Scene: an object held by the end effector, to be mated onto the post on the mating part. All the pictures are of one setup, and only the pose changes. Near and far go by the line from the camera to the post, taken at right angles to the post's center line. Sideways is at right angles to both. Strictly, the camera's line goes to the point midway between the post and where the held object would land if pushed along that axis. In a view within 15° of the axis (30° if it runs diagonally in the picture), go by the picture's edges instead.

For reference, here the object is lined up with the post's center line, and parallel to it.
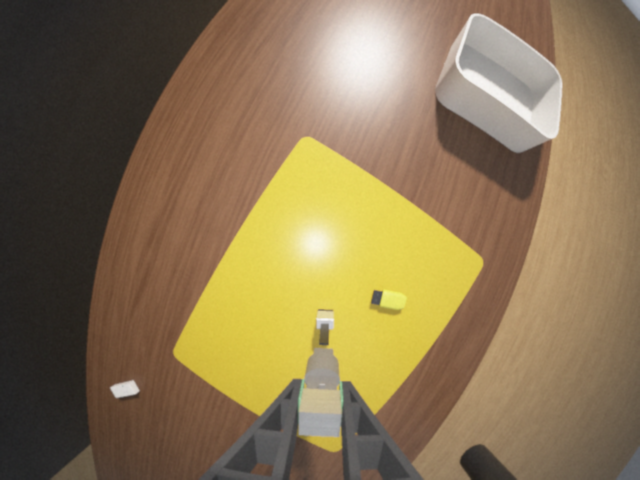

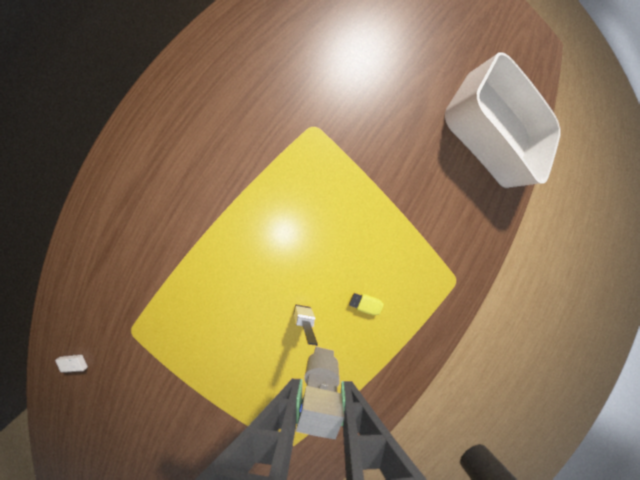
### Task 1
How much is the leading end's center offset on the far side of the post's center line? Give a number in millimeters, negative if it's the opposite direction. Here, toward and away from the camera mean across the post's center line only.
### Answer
+2.5

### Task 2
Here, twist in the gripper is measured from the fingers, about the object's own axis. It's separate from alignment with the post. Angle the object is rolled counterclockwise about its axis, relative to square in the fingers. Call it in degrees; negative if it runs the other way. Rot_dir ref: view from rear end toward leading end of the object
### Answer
-12

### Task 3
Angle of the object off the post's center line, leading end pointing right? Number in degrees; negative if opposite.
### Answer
+10

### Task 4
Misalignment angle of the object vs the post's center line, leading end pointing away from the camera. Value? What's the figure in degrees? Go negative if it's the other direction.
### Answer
+6

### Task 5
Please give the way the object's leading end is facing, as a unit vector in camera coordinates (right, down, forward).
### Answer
[0.02, -0.03, 1.00]

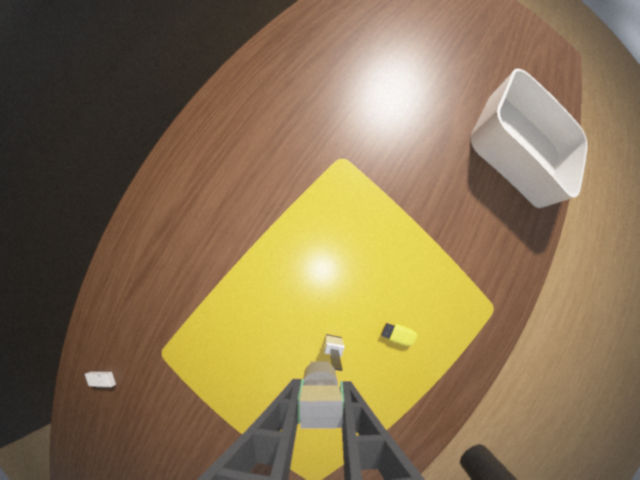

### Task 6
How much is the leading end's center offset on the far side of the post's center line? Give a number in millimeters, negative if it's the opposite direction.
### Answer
-3.8

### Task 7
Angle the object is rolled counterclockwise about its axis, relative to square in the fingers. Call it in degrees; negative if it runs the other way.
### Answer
+3

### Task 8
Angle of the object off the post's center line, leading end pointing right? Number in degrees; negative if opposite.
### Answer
-1

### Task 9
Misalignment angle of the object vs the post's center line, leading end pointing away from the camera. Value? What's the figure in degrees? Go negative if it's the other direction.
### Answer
+5

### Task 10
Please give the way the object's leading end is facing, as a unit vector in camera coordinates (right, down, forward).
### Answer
[-0.02, 0.17, 0.99]

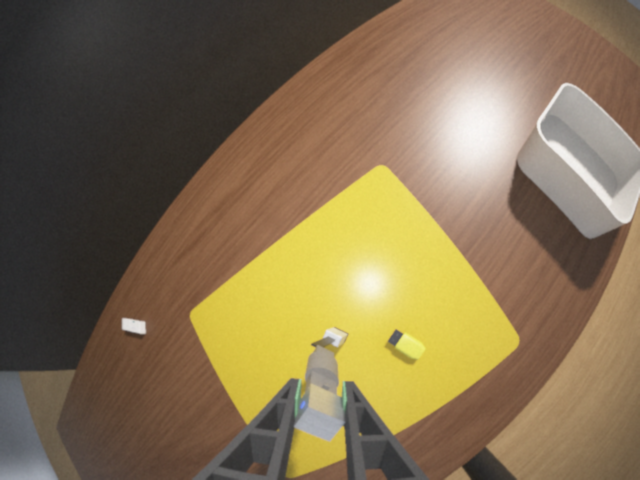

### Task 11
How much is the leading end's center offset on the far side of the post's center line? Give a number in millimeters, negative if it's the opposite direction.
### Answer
-4.2

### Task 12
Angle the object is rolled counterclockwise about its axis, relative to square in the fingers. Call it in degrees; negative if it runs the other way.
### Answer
-26

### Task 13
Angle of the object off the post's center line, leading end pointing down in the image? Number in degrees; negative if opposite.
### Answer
-19

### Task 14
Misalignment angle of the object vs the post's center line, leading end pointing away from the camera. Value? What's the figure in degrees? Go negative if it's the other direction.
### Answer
+5

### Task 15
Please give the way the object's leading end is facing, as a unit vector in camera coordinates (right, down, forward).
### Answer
[0.02, -0.03, 1.00]

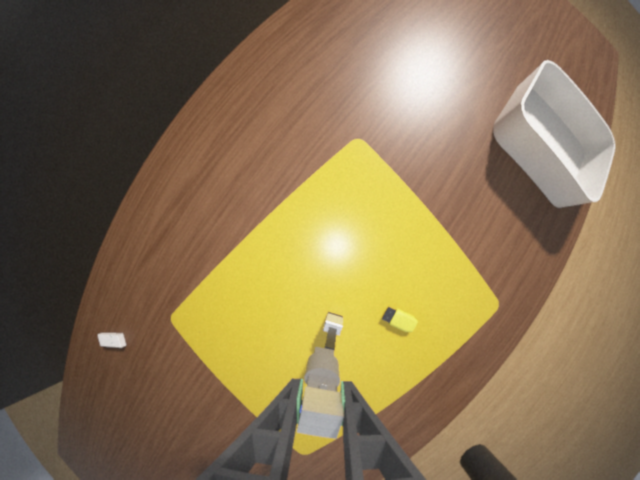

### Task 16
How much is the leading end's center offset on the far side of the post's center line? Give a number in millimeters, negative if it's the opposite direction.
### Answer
-0.6

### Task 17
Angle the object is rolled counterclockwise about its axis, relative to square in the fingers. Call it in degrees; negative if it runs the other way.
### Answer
-9

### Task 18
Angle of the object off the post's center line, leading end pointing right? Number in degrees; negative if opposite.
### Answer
-3

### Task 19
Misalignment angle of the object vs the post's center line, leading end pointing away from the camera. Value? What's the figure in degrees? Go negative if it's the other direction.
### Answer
-1

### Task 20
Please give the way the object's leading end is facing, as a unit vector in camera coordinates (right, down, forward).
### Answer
[0.02, -0.03, 1.00]

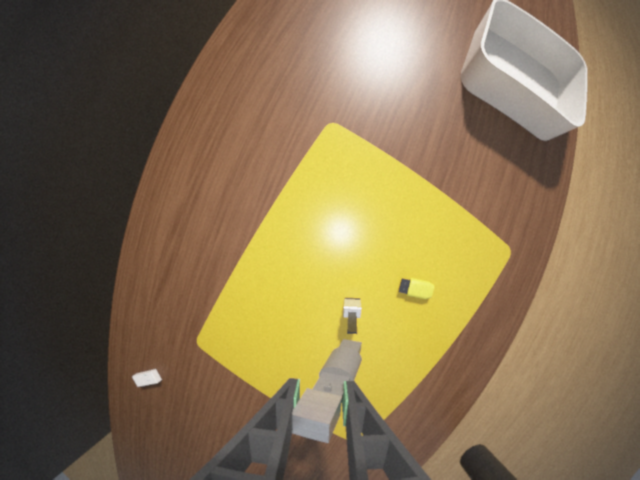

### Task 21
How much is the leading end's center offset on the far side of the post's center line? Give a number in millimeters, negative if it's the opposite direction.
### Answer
+1.8

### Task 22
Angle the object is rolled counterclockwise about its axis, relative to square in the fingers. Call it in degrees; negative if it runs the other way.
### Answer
+1

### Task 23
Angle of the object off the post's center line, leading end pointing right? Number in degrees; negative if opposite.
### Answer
+13

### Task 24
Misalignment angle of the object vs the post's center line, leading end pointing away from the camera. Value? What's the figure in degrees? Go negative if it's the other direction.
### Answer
-6

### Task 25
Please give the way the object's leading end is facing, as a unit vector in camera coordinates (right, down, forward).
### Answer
[0.32, -0.16, 0.93]

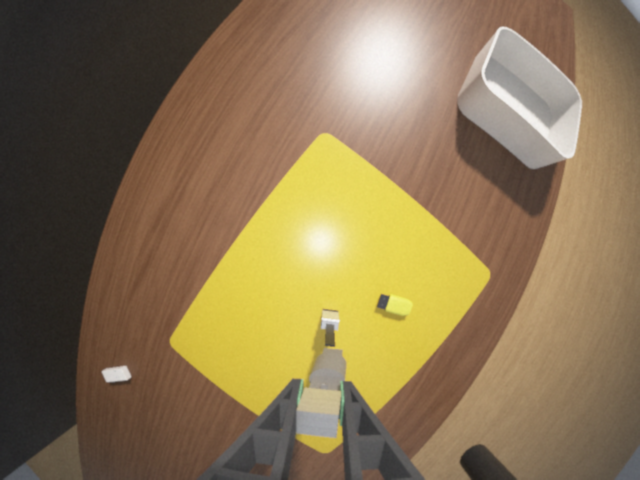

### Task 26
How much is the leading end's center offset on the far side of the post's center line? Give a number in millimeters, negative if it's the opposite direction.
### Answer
+0.8

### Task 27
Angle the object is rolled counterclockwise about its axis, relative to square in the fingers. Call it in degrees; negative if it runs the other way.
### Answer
0

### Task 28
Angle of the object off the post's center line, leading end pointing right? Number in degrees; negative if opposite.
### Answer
+6

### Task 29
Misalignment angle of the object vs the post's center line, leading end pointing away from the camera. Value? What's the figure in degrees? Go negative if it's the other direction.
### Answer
+1

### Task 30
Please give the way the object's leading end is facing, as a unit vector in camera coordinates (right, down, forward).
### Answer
[0.12, -0.02, 0.99]

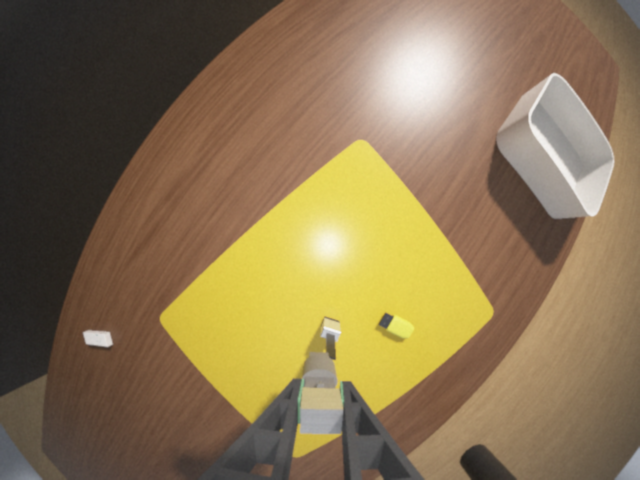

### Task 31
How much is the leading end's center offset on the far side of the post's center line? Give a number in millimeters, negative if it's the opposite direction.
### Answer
-2.5

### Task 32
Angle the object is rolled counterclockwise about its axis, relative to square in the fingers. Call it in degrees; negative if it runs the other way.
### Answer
0

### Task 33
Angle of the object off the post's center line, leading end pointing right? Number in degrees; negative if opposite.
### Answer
-3

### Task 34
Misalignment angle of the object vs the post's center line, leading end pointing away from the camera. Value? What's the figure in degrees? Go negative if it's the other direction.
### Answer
+4

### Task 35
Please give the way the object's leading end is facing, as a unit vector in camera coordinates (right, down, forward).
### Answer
[-0.03, 0.04, 1.00]
